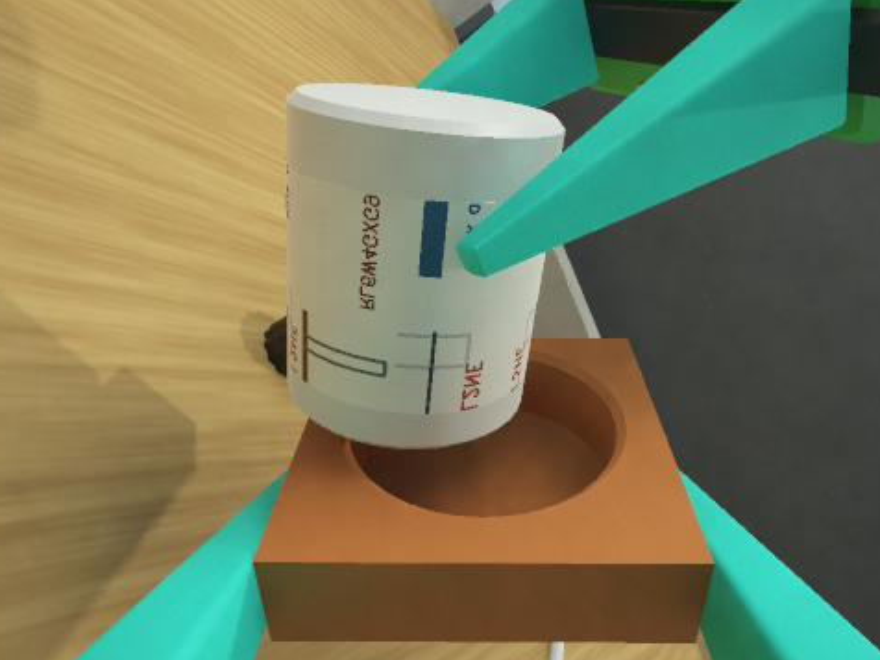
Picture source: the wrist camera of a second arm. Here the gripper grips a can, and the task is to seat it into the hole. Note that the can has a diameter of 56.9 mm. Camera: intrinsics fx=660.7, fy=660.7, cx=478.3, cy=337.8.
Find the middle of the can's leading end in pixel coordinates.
(406, 387)
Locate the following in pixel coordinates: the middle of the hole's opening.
(482, 414)
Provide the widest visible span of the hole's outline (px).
269
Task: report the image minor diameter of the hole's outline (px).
161
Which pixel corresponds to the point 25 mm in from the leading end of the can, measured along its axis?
(414, 294)
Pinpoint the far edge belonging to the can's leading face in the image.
(409, 341)
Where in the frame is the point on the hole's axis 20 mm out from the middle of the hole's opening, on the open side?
(482, 343)
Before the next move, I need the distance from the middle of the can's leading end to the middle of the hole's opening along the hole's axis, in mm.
4
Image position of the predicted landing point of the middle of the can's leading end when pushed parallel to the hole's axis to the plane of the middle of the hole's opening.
(407, 400)
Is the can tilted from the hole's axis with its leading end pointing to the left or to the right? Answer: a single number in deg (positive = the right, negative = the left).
-7
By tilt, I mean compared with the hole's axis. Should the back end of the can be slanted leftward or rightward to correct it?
It should be slanted leftward.
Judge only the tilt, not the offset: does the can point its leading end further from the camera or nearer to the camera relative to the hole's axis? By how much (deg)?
4 degrees nearer
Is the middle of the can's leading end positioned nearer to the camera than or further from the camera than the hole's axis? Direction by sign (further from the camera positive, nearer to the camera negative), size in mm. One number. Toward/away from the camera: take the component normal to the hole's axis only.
7
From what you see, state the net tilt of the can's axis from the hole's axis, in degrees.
8
